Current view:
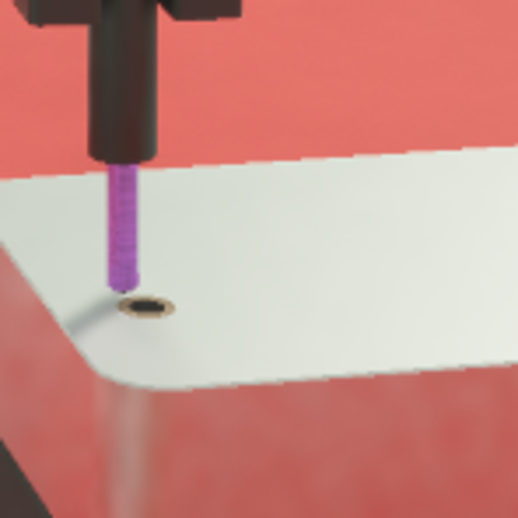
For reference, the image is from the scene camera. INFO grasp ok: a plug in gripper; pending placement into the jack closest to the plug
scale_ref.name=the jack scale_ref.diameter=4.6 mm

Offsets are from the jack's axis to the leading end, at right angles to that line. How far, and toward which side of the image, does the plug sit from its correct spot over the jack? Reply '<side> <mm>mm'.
left 3mm
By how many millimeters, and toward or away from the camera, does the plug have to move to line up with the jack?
3 mm toward the camera.
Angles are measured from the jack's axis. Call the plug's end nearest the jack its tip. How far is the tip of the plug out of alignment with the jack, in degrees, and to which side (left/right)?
2.3 degrees, right
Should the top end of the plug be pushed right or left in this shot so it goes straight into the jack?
Right.
